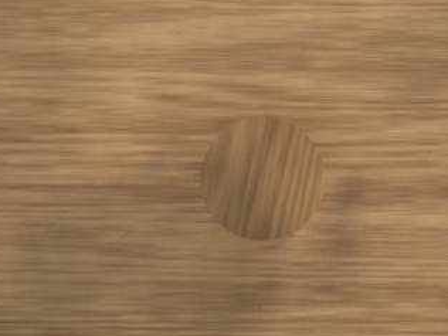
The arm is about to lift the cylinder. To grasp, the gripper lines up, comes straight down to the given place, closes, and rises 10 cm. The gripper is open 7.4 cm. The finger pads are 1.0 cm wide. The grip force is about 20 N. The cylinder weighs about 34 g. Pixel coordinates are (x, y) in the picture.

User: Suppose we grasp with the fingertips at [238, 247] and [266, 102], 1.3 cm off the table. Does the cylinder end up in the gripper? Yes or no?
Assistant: Yes
